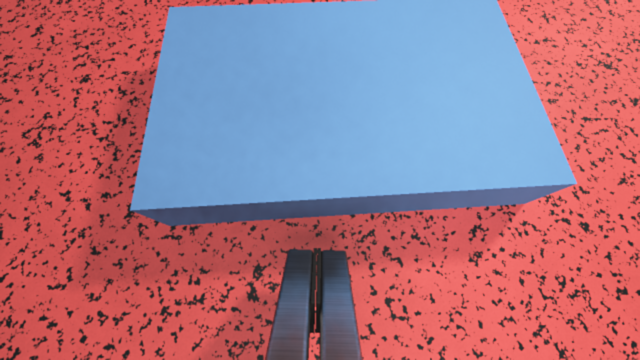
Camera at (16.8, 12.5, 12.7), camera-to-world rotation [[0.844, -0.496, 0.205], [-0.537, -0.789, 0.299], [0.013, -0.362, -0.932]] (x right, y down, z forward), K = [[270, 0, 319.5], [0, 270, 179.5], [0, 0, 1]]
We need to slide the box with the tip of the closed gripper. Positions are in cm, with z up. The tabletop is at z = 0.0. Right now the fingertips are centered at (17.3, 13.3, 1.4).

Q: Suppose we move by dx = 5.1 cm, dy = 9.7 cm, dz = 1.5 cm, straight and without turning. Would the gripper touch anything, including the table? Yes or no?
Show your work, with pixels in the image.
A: Path of the gripper's tip: (316, 260) to (298, 29)
Height above the table: 1.4 cm to 2.9 cm
After 1.8 cm, a finger hits the box at (310, 204).
Answer: Yes

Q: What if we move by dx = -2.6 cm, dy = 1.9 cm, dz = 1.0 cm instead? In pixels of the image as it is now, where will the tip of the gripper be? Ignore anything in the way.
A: (229, 251)
